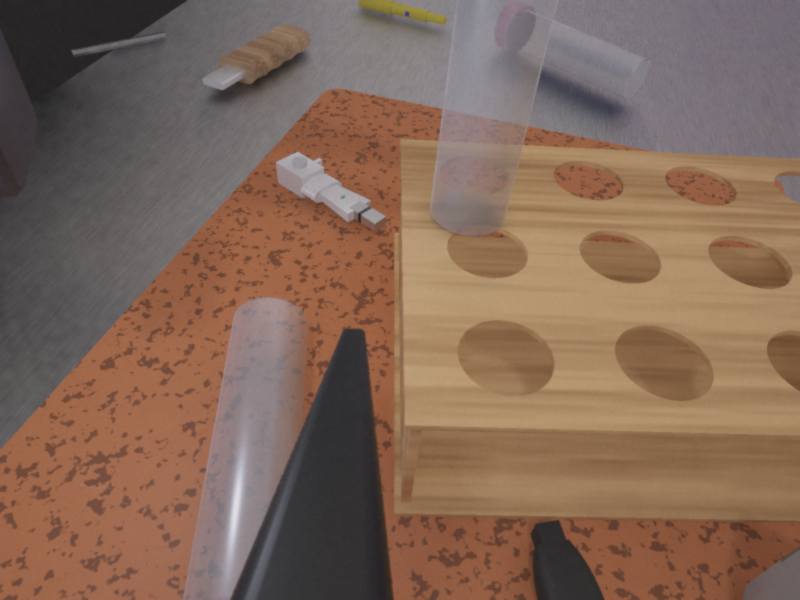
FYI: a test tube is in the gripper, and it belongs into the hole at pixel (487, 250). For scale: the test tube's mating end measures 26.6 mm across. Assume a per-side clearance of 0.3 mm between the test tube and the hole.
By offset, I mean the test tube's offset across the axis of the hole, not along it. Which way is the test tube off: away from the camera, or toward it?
away
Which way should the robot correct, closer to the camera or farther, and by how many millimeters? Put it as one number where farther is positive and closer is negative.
-16 mm
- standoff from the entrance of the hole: 1 mm
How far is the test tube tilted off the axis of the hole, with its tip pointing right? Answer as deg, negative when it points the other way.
0
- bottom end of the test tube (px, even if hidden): [466, 214]
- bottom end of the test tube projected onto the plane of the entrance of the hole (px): [466, 216]
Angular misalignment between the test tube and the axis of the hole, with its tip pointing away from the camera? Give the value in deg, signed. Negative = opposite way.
-1
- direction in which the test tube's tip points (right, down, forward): [-0.07, 0.71, 0.70]
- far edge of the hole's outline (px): [491, 226]
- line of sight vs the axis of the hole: 51 deg
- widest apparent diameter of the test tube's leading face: 68 px
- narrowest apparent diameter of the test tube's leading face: 39 px
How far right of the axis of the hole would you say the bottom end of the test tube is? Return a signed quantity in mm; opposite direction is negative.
-9
